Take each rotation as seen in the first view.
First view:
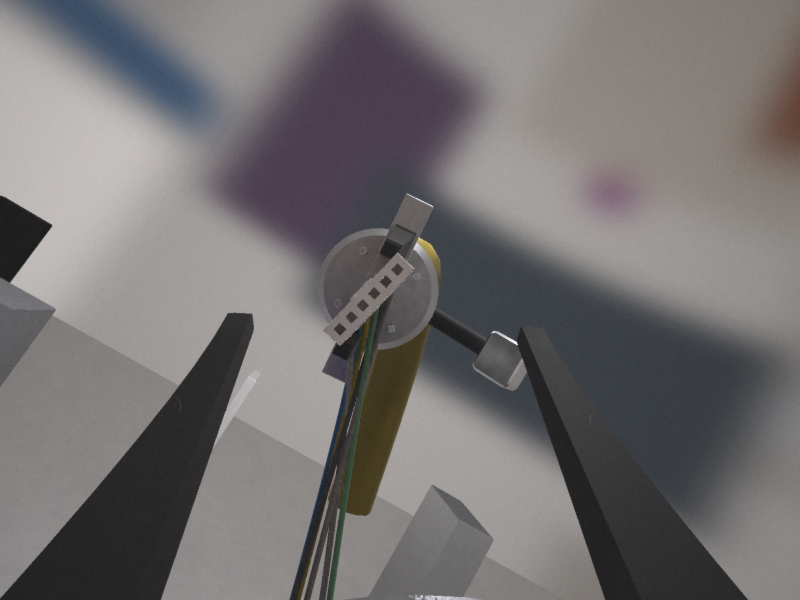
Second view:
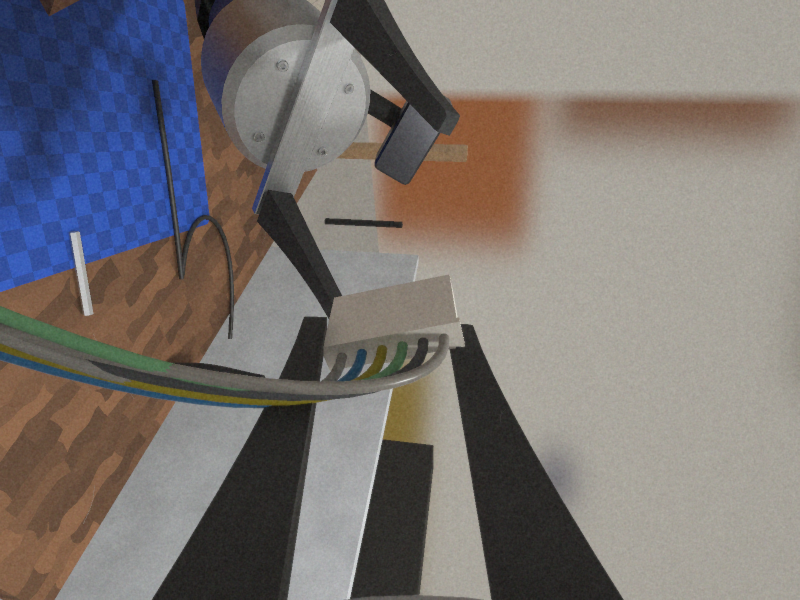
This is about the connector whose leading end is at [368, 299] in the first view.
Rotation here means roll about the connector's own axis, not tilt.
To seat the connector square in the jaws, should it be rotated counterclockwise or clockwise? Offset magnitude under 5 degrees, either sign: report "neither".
Counterclockwise
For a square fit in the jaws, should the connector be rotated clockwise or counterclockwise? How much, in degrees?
18 degrees counterclockwise
